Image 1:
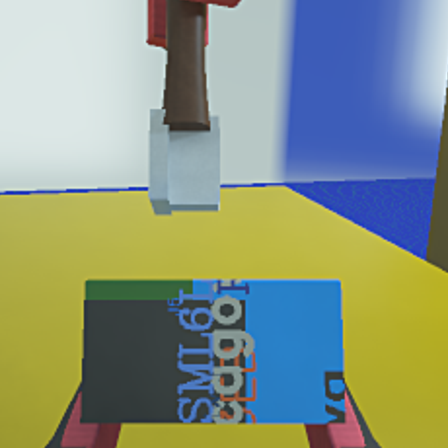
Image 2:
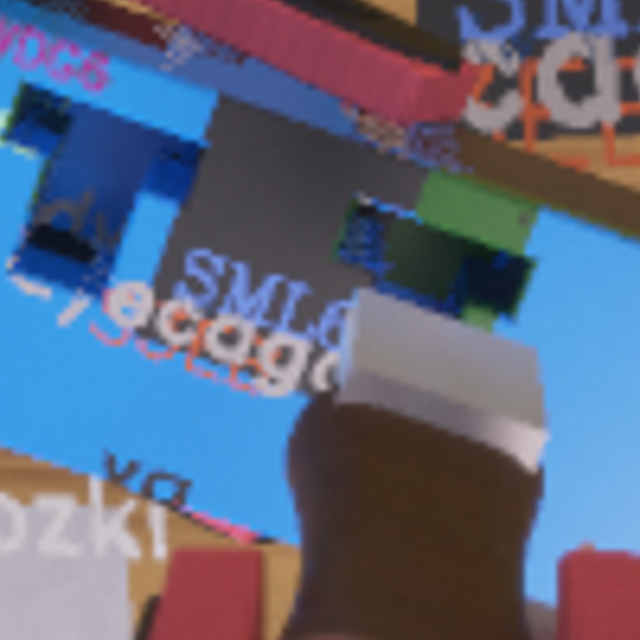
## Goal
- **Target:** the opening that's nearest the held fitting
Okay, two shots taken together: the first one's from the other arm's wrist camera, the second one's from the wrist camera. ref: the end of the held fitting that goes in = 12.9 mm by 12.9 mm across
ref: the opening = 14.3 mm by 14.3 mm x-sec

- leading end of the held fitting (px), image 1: [185, 208]
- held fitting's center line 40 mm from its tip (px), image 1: [186, 12]
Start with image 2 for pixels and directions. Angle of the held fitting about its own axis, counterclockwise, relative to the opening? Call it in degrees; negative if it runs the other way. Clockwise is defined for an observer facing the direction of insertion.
0
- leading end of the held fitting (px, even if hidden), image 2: [415, 399]
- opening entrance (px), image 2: [413, 315]
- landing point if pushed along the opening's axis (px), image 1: [184, 313]
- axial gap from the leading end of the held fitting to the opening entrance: 20.0 mm
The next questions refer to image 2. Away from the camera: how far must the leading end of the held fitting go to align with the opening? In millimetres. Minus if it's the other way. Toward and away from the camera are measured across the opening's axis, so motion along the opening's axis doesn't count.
0.3
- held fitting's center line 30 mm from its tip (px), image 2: [412, 575]
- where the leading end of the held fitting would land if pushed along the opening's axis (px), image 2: [416, 311]
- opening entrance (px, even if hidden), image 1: [186, 313]
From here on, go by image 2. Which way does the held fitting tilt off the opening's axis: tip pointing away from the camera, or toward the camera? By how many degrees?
0°
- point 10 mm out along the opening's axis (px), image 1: [186, 260]
